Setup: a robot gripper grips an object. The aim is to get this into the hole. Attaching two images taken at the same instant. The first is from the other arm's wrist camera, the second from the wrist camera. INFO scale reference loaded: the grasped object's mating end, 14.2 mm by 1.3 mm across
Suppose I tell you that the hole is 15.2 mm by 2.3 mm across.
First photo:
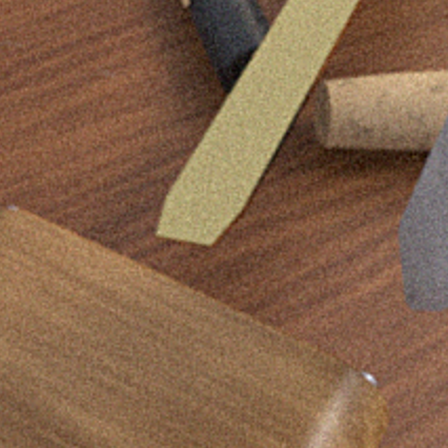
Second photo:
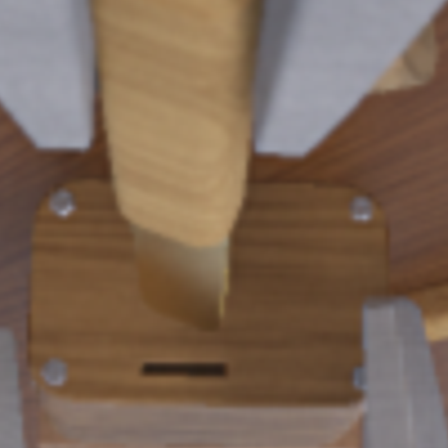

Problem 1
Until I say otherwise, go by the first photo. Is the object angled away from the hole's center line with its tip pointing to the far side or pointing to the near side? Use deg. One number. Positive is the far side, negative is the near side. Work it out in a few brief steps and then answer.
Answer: Tip at (183, 241)
50 mm back along its center line: (298, 45)
If it were straight, that would be at (304, 53)
The difference has a component of 3.0 px to the near side
At about 3.92 px/mm, that's 3.0 / 3.92 = 0.8 mm
Its rear end leans asin(0.8 / 50) = 1° that way, so its tip points to the far side
Answer: 1
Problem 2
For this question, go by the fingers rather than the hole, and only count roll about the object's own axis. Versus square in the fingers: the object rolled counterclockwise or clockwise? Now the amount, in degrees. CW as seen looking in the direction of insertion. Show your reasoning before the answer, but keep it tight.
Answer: Across its tip, its midline runs from (156, 236) to (211, 246)
Square in the fingers, that would run from (155, 229) to (212, 253)
So it's rolled about 21° clockwise
Answer: Clockwise, 21°
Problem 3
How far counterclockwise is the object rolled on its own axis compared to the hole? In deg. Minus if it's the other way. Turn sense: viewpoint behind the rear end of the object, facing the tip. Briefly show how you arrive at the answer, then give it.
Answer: Across its tip, its midline runs from (156, 236) to (211, 246)
Matched to the hole, that would run from (155, 229) to (212, 253)
So it's rolled about 21° clockwise
Answer: -21
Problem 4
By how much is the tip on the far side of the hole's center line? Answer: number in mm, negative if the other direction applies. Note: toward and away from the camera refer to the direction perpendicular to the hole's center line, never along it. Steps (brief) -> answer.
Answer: The first photo: tip at (183, 241), hole at (147, 291)
The second photo: tip at (181, 320), hole at (184, 368)
Let g be the gap along the axis, d the offset away from the first photo's camera, and s the offset to the right in the first photo
s ≈ 0.5 mm
In the first photo it looks 9.9 mm out along the axis: 0.88 g - 0.48 d = 9.9
In the second photo it looks 8.3 mm out along the axis: 0.21 g + 0.91 d + 0.36 s = 8.3
Solving: g = 14.3 mm, d = 5.6 mm
Answer: 5.6
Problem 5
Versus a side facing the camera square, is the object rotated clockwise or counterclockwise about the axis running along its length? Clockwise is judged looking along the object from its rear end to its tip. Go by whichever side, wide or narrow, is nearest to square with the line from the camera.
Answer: Clockwise
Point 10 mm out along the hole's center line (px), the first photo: (178, 243)
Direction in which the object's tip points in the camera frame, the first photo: [-0.47, 0.72, -0.52]
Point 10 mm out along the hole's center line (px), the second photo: (185, 356)
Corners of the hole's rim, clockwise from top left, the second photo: (142, 361), (225, 363), (225, 375), (142, 373)
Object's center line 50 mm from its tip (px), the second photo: (180, 244)
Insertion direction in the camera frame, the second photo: [0.03, 0.44, 0.90]
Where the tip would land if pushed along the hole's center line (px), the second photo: (179, 339)
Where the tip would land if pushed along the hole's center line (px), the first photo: (140, 308)
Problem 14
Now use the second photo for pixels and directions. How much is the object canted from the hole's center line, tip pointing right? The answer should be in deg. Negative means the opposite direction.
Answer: 2
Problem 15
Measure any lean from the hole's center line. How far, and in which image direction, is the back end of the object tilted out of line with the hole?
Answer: 2° to the left
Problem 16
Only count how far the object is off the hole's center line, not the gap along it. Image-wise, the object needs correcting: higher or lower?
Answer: Lower
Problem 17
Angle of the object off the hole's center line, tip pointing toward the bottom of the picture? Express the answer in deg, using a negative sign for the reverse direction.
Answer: -1
